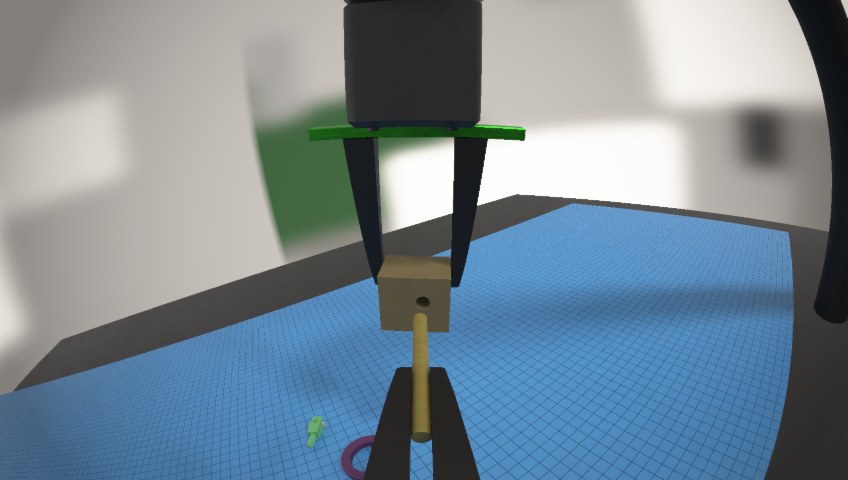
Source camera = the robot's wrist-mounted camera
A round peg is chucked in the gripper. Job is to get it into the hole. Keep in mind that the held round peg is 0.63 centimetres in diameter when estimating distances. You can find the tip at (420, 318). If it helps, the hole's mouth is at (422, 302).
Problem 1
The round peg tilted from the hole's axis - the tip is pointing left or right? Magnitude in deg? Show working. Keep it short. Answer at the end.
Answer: Tip at (420, 318)
50 mm back along its center line: (420, 401)
If it were straight, that would be at (410, 401)
The difference has a component of 10.8 px right
At about 3.04 px/mm, that's 10.8 / 3.04 = 3.6 mm
Its back end leans asin(3.6 / 50) = 4° that way, so its tip points left
Answer: left, 4°
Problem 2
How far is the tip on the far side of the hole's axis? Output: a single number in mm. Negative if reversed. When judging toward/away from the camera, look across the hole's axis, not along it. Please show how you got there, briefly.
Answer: Tip at (420, 318), hole at (422, 302)
Gap along the axis ≈ 21.2 mm
Pushed straight in, it lands at (422, 295)
Its miss has a component of 7.3 px toward the camera
Scale that way ≈ 1.64 px/mm
Offset = 7.3 / 1.64 = 4.5 mm
Answer: -4.5
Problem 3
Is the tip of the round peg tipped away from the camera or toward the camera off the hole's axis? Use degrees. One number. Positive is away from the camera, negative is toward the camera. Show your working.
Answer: If it were straight, the round peg would be seen about 35° from end-on
It's seen about 34° from end-on
Its back end leans 35 - 34 = 1° toward the camera, so its tip points away from the camera
Answer: 1
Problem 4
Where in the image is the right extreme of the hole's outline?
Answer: (429, 303)
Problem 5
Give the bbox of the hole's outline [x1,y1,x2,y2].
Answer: [415, 297, 429, 308]
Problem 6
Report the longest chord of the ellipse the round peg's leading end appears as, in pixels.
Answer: 14 px
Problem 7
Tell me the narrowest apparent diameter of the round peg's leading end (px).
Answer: 11 px
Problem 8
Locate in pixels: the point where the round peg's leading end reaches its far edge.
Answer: (419, 324)
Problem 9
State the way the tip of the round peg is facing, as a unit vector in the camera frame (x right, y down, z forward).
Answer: [-0.02, -0.33, 0.94]
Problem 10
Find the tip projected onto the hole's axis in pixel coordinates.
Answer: (419, 326)
